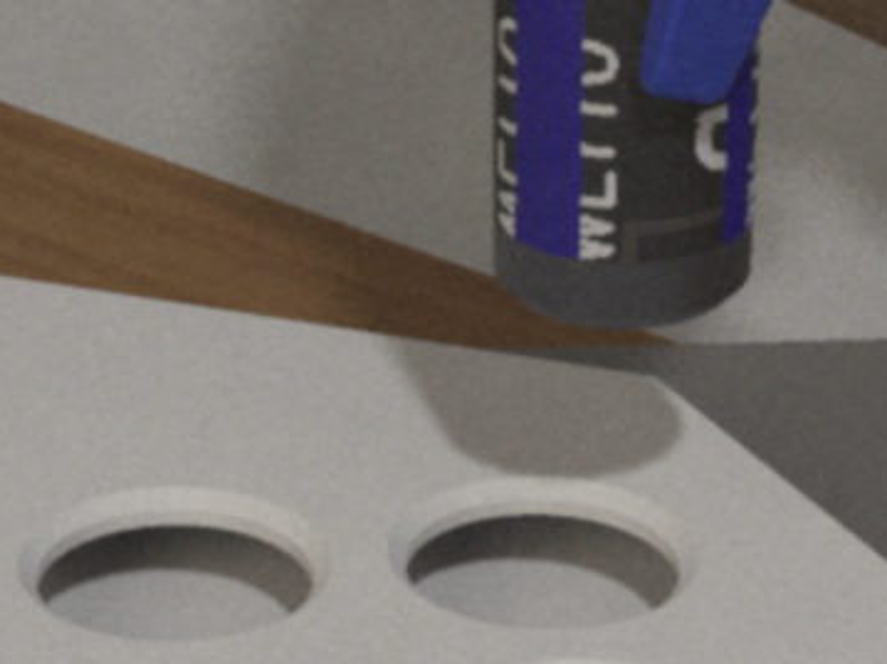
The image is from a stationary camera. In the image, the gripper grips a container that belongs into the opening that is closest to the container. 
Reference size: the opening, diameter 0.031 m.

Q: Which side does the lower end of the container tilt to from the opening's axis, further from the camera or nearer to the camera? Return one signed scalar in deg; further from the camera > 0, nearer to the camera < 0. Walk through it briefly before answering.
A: If it were straight, the container would be seen about 65° from end-on
It's seen about 67° from end-on
Its rear end leans 67 - 65 = 2° further from the camera, so its lower end points nearer to the camera
So: -2
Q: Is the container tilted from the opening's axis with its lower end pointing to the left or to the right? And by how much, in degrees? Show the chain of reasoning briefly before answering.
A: Lower end at (621, 283)
30 mm back along its center line: (626, 21)
If it were straight, that would be at (636, 25)
The difference has a component of 9.7 px to the left
At about 9.44 px/mm, that's 9.7 / 9.44 = 1.0 mm
Its rear end leans asin(1.0 / 30) = 2° that way, so its lower end points to the right
So: 2 deg right
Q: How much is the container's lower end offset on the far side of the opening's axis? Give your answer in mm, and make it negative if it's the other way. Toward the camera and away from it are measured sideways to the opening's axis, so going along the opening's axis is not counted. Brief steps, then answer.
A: Lower end at (621, 283), opening at (542, 550)
Gap along the axis ≈ 27.7 mm
Pushed straight in, it lands at (609, 505)
Its miss has a component of 48.2 px further from the camera
Scale that way ≈ 4.28 px/mm
Offset = 48.2 / 4.28 = 11.3 mm
So: 11.3
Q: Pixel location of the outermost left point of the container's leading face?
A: (511, 282)
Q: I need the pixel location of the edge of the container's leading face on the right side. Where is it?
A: (731, 285)
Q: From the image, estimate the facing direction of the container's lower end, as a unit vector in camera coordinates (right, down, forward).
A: [0.02, 0.84, 0.55]
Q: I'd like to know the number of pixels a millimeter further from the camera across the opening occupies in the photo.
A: 4.4
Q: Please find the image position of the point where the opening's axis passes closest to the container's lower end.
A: (553, 326)
